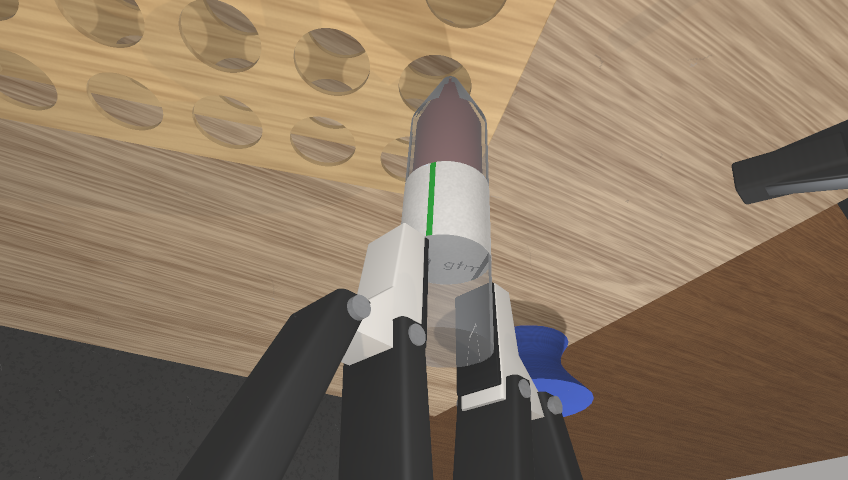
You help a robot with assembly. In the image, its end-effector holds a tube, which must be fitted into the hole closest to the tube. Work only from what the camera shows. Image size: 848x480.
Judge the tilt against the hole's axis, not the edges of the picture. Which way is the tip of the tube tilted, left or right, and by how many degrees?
Right, 2 degrees
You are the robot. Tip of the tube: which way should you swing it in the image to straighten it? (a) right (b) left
b
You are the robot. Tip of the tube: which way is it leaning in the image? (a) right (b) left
a
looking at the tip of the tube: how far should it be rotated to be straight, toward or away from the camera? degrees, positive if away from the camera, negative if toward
+3°
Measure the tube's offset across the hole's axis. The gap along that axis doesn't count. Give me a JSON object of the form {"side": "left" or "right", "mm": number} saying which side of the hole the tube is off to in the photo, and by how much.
{"side": "right", "mm": 6}
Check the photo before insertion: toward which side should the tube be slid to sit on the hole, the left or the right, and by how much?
The left, 6 mm
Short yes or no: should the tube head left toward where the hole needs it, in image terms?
Yes
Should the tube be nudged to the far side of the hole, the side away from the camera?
Yes
